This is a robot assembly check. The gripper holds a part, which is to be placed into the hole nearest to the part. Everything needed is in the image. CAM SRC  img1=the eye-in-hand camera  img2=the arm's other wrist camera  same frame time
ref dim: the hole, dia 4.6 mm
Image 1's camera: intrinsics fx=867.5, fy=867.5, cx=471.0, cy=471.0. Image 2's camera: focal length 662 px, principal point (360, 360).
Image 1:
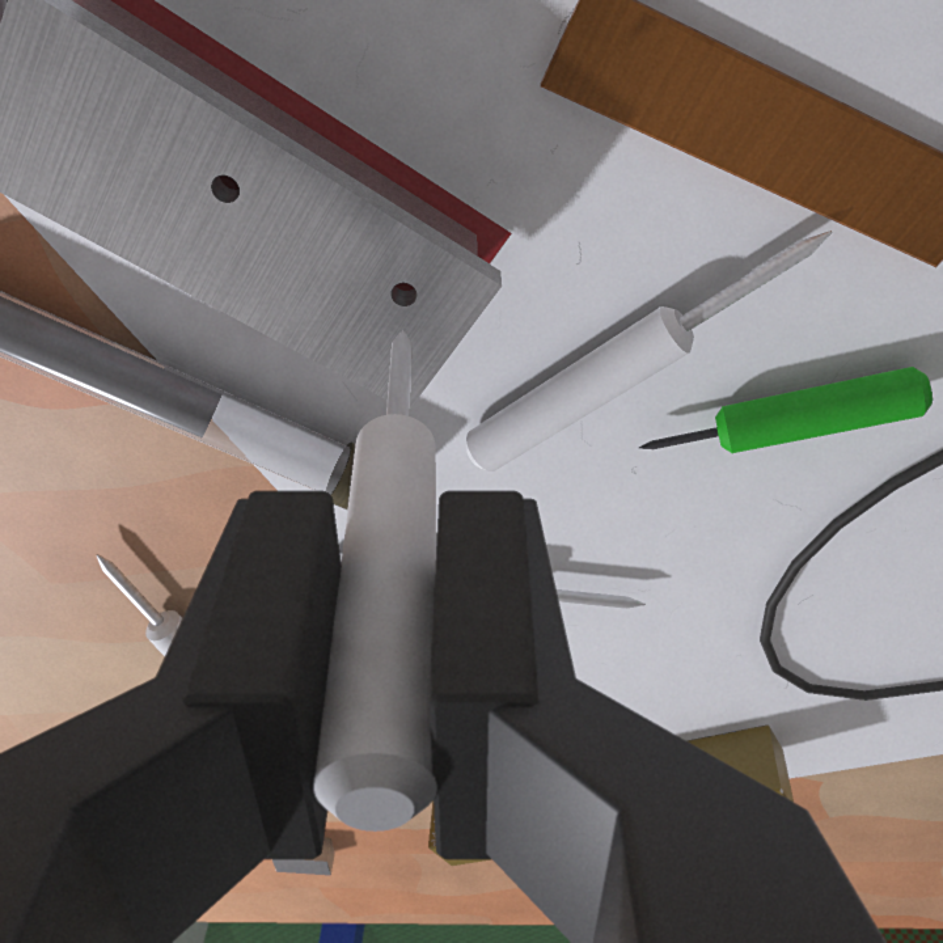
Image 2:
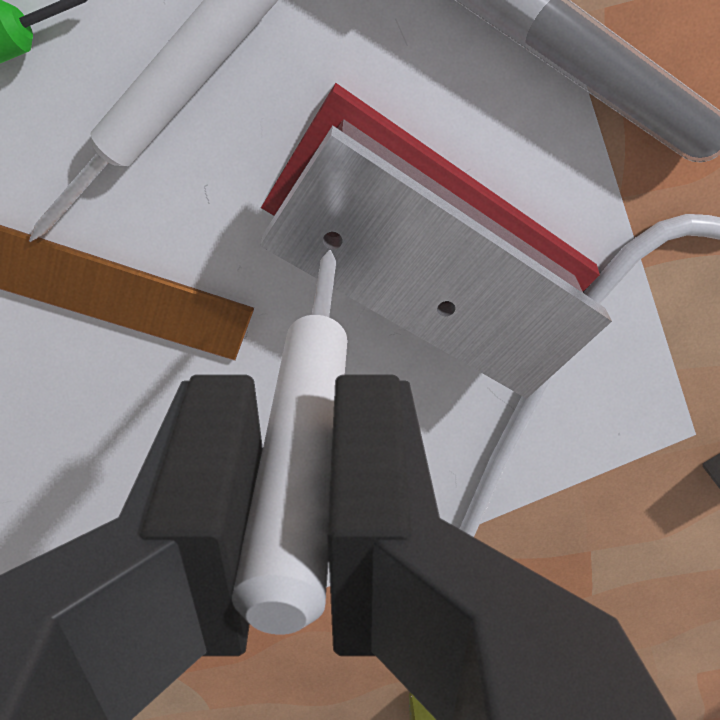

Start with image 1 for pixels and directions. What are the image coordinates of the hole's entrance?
(403, 294)

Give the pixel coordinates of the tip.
(402, 331)

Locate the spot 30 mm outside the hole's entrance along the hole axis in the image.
(393, 386)

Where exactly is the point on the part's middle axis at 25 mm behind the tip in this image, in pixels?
(397, 414)

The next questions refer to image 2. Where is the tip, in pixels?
(329, 250)

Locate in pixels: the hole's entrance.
(332, 240)

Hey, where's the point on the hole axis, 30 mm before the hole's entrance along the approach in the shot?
(325, 312)

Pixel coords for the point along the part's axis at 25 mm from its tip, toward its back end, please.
(320, 314)

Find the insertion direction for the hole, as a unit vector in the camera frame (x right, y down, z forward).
[0.01, -0.61, 0.79]

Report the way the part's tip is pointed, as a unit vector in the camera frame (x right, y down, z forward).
[0.03, -0.61, 0.79]

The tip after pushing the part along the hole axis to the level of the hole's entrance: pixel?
(331, 231)

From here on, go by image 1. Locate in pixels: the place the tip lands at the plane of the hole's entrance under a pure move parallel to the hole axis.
(405, 306)

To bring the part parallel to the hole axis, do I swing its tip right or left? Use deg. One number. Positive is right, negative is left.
1

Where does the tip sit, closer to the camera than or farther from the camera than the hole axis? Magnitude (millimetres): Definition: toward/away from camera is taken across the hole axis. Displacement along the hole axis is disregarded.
2.2 mm farther

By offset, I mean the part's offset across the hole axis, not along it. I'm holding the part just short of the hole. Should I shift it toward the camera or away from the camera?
I should shift it toward the camera.

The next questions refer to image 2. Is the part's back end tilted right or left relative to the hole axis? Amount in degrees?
1 degree left
